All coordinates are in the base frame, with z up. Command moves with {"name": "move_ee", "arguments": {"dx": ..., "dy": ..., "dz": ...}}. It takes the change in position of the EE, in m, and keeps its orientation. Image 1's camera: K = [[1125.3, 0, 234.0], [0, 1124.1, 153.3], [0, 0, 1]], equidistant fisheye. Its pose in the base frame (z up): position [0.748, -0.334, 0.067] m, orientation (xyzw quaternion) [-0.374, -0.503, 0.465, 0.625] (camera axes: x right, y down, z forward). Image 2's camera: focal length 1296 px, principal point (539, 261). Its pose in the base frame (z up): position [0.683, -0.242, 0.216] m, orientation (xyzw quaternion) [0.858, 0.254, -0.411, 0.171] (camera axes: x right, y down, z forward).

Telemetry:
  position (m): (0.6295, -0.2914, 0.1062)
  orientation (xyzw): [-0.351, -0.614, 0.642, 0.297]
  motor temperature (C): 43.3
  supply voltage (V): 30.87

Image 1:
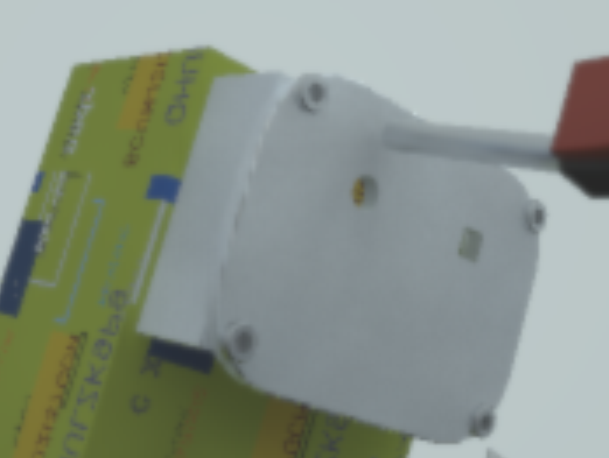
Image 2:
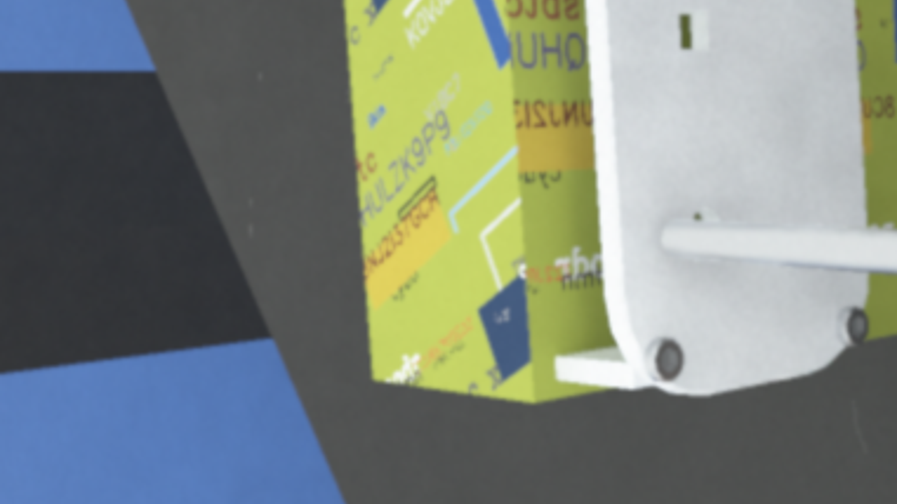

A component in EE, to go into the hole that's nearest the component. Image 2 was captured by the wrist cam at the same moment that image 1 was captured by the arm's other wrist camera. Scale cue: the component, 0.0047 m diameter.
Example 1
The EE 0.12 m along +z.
{"name": "move_ee", "arguments": {"dx": 0.0000, "dy": 0.0000, "dz": 0.1200}}
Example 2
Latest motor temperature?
43.3 C
